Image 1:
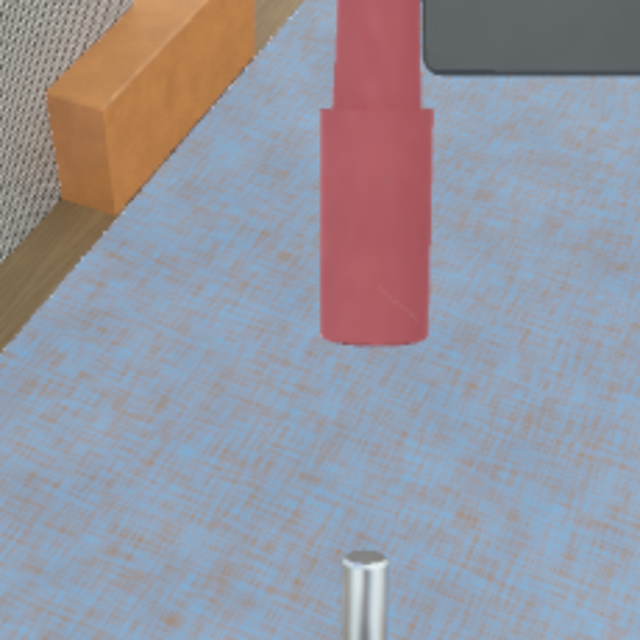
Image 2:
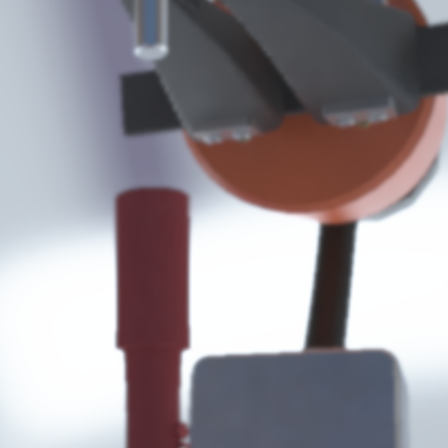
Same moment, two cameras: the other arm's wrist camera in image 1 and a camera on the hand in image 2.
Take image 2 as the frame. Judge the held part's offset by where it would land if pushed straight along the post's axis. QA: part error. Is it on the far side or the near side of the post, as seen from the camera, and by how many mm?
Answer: Near side, 2 mm
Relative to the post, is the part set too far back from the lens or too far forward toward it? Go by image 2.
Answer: Too far forward toward the lens, 2 mm.
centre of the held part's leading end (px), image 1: [373, 336]
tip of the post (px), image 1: [365, 557]
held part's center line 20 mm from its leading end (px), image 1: [376, 144]
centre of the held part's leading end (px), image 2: [152, 196]
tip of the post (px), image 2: [151, 53]
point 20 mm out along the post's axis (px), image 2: [151, 174]
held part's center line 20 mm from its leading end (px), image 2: [152, 326]
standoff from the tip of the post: 24 mm
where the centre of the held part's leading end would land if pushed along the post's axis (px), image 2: [152, 49]
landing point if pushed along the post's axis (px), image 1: [370, 551]
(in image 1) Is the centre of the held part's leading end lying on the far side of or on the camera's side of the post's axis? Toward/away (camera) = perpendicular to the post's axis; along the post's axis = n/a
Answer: far side
